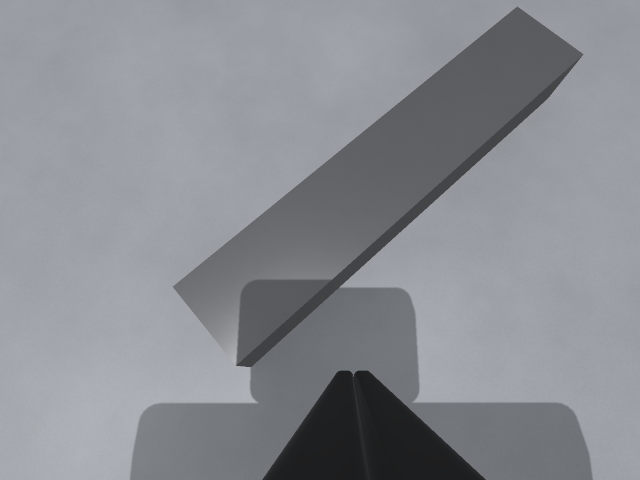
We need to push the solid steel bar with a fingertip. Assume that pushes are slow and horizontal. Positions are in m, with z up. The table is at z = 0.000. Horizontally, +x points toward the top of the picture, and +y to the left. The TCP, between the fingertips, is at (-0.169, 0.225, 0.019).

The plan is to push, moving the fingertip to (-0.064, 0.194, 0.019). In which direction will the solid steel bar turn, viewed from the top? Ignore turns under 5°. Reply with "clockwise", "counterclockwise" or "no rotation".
no rotation

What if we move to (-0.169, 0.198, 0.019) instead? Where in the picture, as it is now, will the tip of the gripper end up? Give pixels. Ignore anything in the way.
(431, 391)

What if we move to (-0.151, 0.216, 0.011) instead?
(373, 340)
